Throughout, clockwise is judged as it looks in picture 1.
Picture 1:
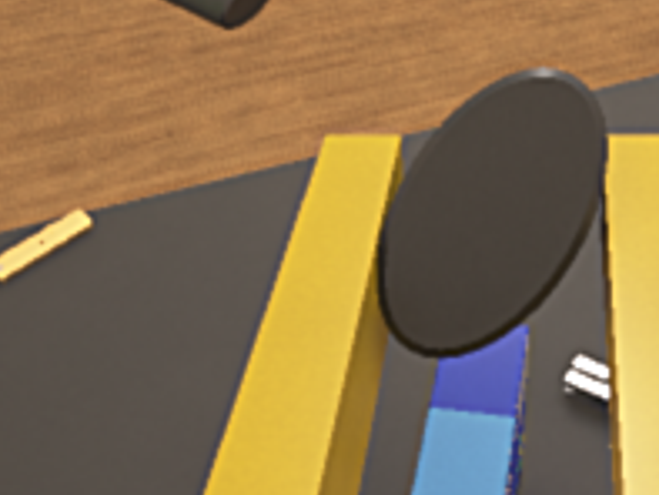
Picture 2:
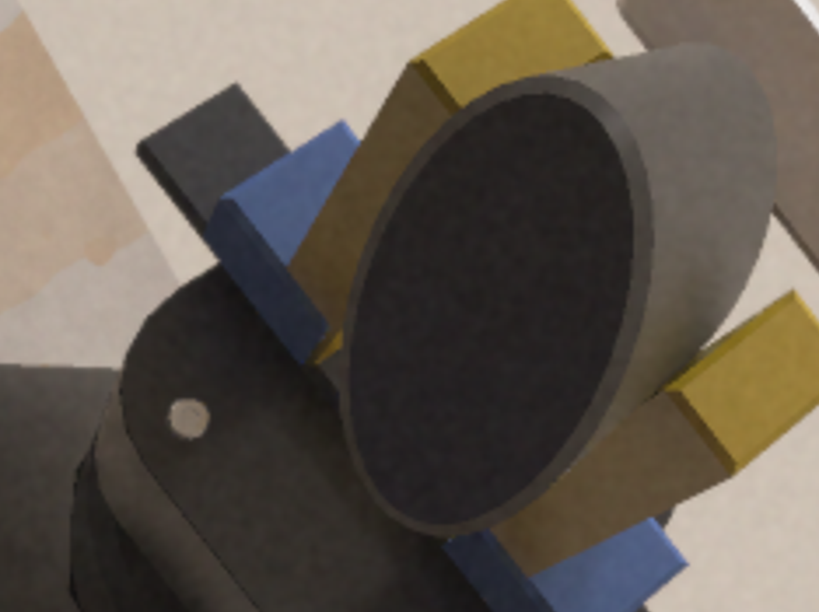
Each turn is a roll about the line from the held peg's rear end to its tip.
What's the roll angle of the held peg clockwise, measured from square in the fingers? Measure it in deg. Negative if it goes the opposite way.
+31
